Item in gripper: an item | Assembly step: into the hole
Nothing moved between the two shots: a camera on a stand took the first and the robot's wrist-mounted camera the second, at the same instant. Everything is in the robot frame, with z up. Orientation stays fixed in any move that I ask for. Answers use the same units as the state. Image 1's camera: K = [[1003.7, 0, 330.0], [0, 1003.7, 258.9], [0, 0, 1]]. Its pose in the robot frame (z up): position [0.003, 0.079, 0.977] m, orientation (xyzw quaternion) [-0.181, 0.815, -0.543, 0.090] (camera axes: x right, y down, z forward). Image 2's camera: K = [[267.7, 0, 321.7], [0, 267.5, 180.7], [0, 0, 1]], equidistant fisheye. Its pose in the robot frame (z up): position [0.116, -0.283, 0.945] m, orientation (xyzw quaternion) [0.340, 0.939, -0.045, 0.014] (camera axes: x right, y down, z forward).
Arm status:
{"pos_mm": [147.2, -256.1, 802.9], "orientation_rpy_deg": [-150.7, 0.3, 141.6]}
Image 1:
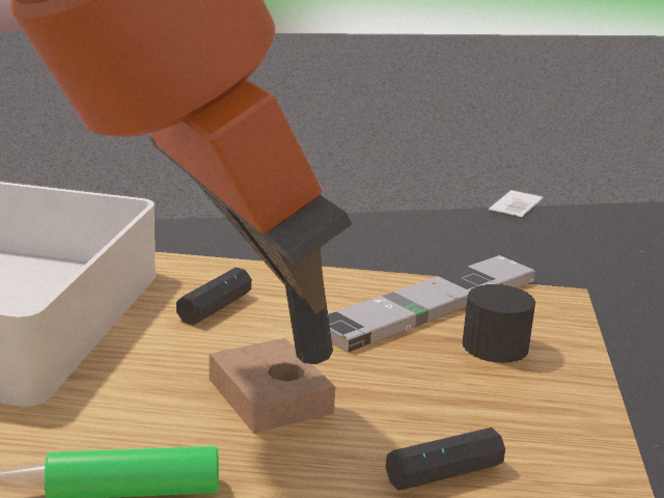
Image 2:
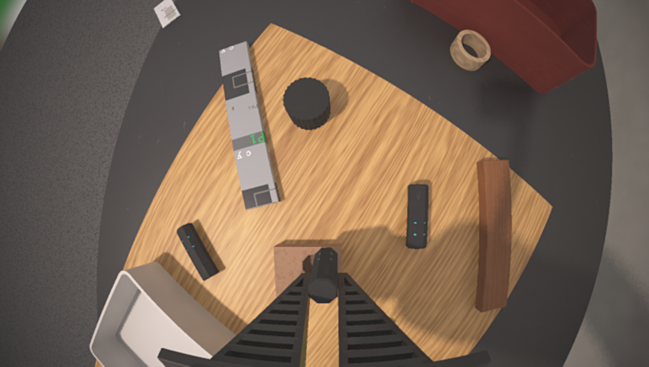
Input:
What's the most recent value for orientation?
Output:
[-150.7, 0.3, 141.6]

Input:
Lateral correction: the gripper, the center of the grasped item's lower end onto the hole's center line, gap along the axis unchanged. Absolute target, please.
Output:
[159.9, -255.7, 802.9]

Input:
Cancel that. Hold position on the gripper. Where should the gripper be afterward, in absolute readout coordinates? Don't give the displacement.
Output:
[147.2, -256.1, 802.9]
